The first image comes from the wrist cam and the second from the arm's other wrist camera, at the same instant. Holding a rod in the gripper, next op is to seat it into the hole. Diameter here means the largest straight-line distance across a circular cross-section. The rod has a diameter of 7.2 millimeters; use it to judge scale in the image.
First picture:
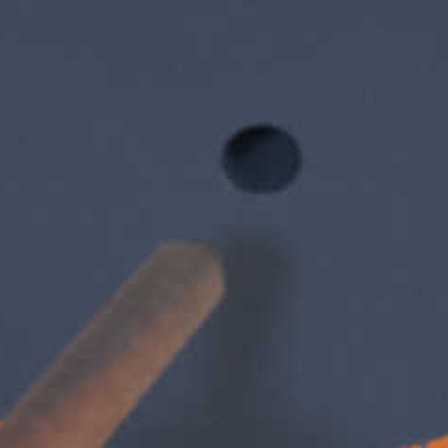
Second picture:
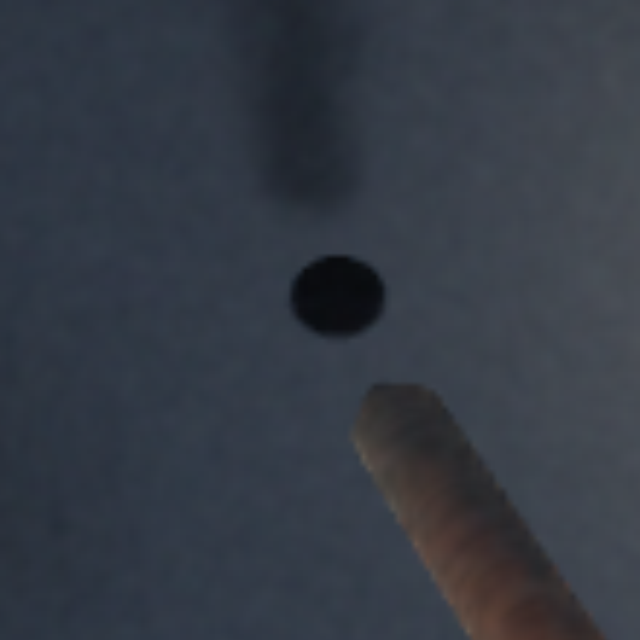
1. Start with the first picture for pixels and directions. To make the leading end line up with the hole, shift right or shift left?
right
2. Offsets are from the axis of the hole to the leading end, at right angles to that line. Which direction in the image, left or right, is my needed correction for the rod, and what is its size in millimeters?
Right, 3.9 mm
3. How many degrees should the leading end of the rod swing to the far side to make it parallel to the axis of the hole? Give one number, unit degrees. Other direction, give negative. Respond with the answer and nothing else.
-1
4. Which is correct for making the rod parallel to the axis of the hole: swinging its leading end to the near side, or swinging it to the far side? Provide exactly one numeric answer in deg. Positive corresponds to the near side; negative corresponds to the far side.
1
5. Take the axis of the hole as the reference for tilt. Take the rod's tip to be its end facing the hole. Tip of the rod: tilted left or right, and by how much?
Right by 20°
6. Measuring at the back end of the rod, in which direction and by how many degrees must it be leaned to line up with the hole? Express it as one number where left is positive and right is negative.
-20°
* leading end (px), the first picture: x=206, y=252
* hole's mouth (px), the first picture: x=261, y=162
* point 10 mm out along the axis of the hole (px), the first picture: x=254, y=220
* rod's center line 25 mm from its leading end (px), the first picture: x=77, y=404
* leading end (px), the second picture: x=380, y=397
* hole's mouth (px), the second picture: x=337, y=298
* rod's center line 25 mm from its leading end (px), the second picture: x=504, y=588
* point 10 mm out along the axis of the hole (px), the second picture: x=332, y=363
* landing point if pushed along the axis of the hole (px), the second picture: x=385, y=291
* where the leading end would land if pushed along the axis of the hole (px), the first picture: x=219, y=159
